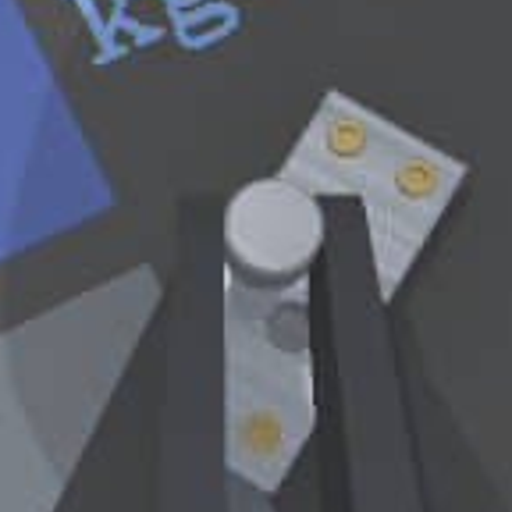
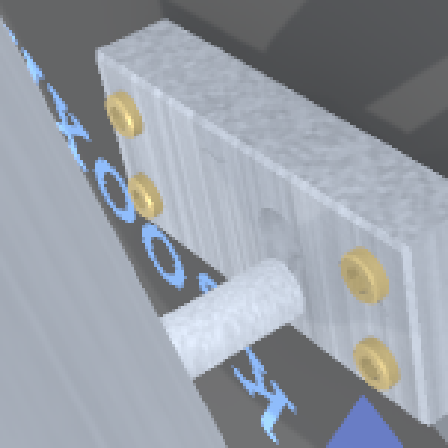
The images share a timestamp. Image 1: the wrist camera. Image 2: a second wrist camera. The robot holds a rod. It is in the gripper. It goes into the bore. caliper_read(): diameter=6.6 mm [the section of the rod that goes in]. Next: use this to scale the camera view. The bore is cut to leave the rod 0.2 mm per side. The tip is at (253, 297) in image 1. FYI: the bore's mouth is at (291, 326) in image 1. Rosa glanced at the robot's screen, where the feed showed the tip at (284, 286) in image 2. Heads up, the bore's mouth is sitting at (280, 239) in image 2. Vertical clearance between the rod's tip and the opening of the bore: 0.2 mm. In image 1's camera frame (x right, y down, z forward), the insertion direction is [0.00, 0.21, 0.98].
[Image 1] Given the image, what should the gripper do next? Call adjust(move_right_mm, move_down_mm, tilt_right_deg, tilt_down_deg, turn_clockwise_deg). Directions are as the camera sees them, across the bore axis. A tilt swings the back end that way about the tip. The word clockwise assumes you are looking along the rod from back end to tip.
adjust(4.9, 3.8, -1, 0, 0)
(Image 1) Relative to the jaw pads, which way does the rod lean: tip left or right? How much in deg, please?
Left, 1°
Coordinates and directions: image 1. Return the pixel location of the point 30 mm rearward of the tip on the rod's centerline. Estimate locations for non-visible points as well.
(269, 241)
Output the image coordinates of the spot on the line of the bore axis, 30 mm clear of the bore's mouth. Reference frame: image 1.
(311, 277)
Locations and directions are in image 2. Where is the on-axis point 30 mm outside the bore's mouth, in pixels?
(1, 401)
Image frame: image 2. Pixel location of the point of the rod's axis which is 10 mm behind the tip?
(200, 334)
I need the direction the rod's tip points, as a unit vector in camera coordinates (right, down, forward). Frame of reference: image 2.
[0.74, -0.44, 0.51]
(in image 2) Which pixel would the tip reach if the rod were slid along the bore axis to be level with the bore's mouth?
(286, 285)
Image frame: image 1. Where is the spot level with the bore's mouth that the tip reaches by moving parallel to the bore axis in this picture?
(253, 297)
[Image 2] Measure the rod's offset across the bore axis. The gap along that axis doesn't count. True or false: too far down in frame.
True
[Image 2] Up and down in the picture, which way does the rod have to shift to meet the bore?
Up
